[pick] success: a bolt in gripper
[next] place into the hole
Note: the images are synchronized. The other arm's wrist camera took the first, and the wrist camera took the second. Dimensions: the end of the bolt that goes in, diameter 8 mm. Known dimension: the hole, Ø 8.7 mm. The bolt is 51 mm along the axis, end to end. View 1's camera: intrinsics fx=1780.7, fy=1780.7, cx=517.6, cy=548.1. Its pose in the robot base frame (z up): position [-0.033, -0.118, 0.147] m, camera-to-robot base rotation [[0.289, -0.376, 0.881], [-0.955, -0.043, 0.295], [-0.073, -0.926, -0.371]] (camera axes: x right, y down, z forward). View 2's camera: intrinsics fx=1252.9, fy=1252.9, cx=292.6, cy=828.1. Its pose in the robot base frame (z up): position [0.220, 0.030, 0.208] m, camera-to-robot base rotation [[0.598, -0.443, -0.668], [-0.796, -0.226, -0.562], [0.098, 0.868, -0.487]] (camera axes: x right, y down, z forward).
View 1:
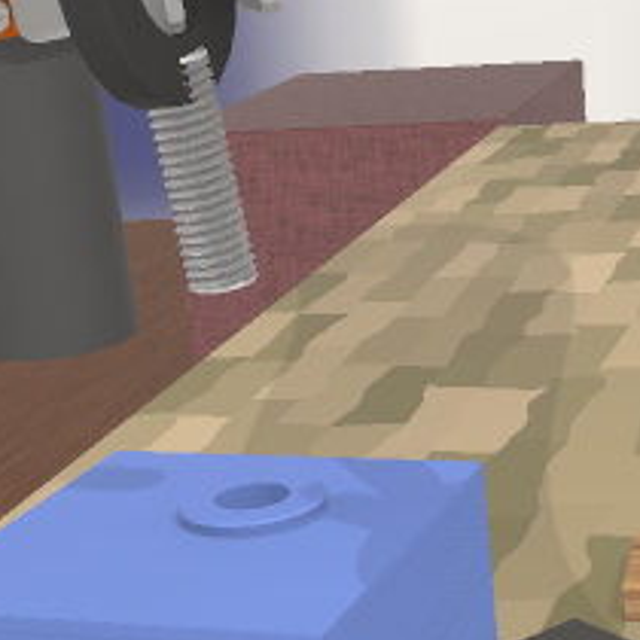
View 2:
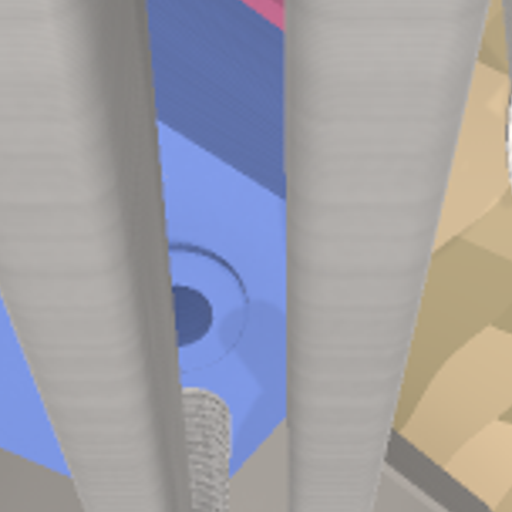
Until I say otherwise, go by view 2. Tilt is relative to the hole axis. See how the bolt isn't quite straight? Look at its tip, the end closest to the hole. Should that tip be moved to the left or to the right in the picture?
Left
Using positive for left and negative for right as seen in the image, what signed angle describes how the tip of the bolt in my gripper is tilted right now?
-5.6°
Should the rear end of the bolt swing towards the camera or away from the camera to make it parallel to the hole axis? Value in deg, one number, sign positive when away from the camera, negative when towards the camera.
-2.4
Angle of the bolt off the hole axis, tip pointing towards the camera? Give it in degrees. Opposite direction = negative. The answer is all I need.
2.4
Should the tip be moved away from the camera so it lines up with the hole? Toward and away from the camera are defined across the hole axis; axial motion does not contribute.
yes
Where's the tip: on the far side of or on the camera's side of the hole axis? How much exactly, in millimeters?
6.0 mm to the camera's side
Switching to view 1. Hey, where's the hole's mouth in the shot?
[252, 496]
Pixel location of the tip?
[224, 283]
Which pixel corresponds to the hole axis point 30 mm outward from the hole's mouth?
[216, 233]
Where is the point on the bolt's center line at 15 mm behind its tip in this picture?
[193, 151]
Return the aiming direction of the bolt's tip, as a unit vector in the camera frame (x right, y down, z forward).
[0.15, 0.89, 0.43]
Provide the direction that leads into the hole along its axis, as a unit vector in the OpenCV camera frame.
[0.07, 0.93, 0.37]
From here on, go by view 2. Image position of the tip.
[194, 413]
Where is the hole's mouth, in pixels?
[177, 316]
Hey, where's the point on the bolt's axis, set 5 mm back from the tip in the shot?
[192, 448]
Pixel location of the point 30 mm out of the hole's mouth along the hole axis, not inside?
[191, 501]
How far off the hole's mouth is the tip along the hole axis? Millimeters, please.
23.2 mm
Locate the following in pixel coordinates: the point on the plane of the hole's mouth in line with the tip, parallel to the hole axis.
[182, 272]
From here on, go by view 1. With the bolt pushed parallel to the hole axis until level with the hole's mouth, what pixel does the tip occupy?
[250, 478]
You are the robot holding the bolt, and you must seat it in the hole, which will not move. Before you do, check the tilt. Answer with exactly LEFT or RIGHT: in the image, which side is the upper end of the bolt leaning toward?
LEFT
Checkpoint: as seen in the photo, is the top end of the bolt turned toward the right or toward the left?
left
